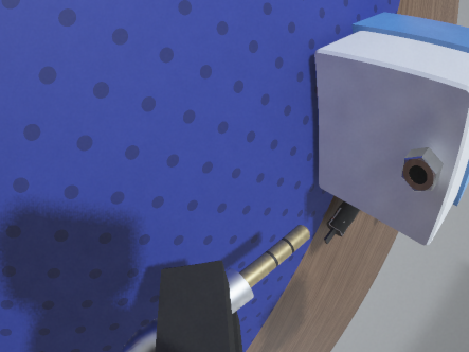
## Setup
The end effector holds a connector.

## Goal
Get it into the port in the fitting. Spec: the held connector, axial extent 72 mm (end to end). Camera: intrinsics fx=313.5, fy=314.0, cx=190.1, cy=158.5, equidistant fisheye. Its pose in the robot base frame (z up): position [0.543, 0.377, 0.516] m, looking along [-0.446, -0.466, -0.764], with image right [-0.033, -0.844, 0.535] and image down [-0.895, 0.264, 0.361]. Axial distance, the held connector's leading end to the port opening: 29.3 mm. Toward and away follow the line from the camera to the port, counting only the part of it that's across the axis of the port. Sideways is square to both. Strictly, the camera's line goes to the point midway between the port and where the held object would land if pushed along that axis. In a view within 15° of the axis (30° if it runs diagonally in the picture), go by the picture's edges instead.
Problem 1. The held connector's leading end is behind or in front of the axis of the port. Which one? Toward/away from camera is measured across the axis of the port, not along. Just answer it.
behind
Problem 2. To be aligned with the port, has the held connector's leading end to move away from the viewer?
no
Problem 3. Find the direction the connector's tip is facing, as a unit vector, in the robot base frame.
[0.24, -0.97, 0.00]
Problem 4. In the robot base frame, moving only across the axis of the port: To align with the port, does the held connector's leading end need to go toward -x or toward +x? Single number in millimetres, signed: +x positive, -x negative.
19
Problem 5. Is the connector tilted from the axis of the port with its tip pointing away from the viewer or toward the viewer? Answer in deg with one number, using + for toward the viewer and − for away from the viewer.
0
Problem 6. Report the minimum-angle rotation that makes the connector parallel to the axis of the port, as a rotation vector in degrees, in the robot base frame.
[0, 0, 0]
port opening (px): [418, 175]
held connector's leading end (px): [305, 230]
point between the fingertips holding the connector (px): [205, 297]
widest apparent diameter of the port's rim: 21 px
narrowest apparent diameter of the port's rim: 16 px
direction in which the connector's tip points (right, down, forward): [0.81, -0.47, 0.35]
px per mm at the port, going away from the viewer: 2.3
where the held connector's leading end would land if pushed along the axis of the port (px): [351, 187]
